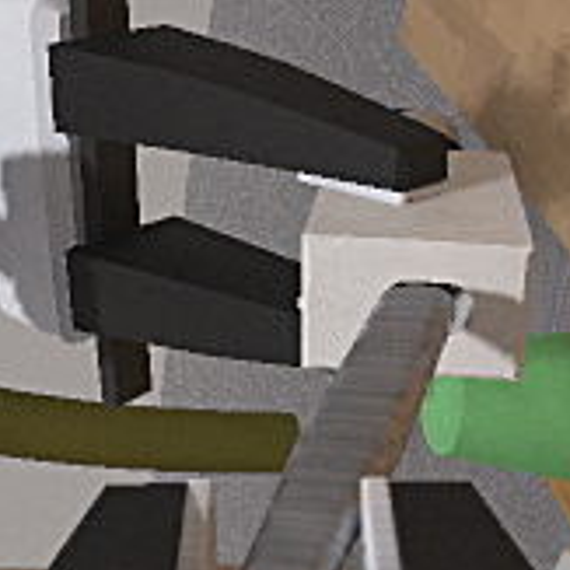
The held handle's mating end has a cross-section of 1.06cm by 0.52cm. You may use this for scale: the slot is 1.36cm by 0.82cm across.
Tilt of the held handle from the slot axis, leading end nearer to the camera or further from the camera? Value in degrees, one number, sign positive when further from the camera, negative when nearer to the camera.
+1
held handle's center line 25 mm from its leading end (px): (385,374)
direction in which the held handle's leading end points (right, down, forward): [0.27, -0.50, 0.82]
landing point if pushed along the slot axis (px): (423,277)
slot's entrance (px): (427,308)
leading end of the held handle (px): (422,296)
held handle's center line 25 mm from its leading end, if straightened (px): (420,379)
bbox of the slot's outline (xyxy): [380, 281, 474, 336]
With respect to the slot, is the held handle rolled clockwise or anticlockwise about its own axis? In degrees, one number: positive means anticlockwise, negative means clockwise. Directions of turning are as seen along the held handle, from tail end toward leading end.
+4
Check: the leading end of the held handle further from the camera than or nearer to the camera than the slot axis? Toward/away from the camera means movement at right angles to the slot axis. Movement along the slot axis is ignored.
nearer
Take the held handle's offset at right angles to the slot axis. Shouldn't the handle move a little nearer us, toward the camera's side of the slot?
No
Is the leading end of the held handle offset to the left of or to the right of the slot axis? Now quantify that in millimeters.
1 mm left
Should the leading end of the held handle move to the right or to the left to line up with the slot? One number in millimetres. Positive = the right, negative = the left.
+1
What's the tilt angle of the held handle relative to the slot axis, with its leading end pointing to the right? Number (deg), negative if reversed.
+9
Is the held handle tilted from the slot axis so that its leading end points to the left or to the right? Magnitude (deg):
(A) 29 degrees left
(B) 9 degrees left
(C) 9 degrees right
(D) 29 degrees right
C
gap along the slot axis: 7 mm
